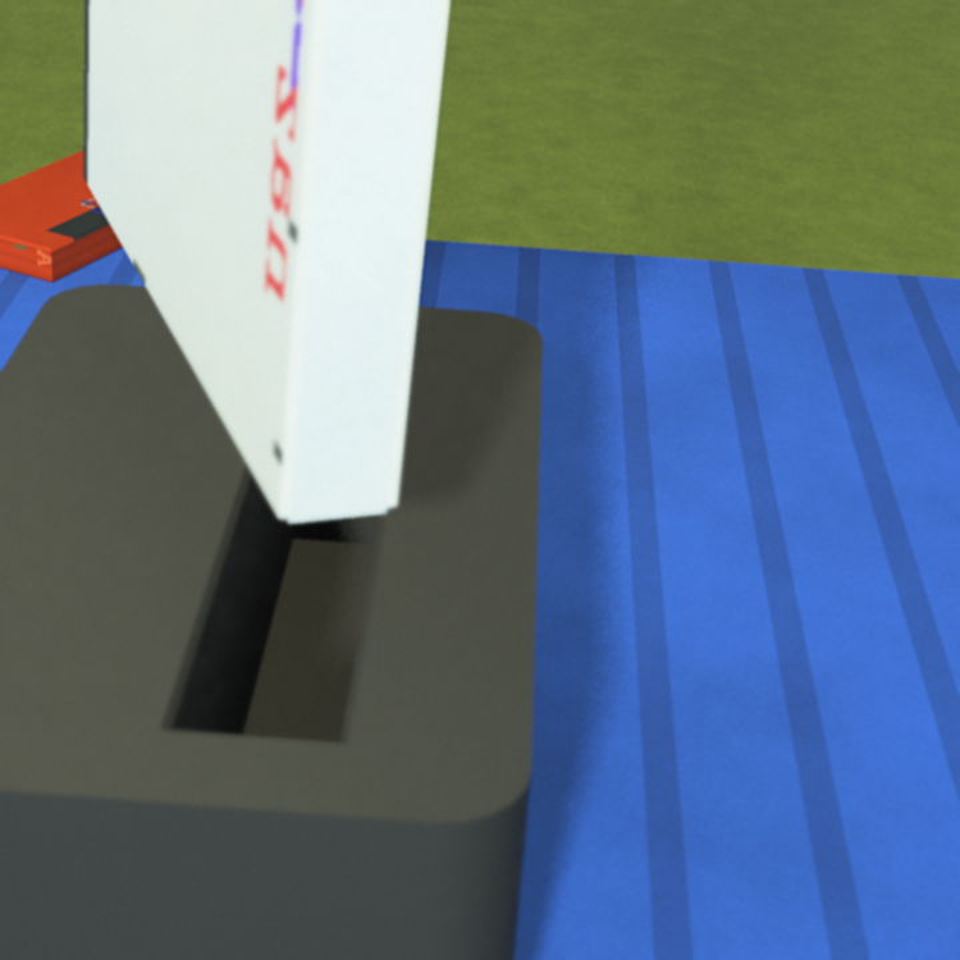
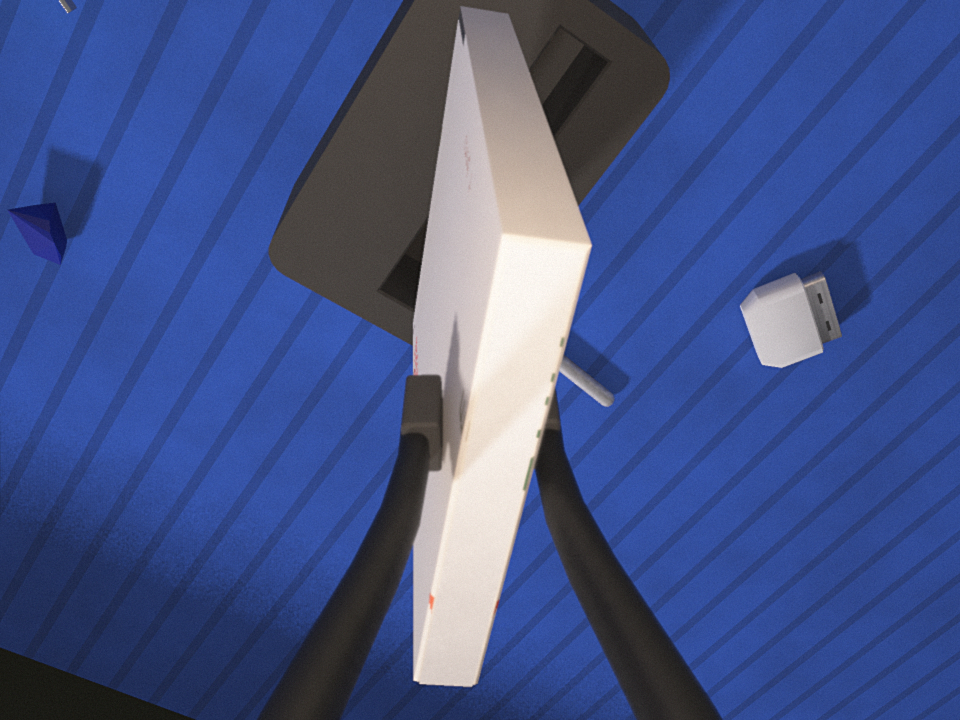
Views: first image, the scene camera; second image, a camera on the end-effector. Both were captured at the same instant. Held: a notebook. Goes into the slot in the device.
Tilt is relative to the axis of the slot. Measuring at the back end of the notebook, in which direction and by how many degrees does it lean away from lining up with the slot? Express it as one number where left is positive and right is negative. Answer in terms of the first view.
-2.9°

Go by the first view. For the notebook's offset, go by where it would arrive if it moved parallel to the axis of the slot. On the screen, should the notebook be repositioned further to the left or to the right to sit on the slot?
It should be repositioned further to the right.

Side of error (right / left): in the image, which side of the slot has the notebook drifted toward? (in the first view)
Left

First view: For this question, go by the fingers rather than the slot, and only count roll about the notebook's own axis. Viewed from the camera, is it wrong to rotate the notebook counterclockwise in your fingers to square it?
No

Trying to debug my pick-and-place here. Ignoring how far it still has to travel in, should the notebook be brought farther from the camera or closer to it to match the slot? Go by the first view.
Closer

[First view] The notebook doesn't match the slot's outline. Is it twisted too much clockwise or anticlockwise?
anticlockwise

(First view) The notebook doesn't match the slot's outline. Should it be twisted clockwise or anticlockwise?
clockwise

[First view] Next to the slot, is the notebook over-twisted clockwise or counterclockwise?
counterclockwise
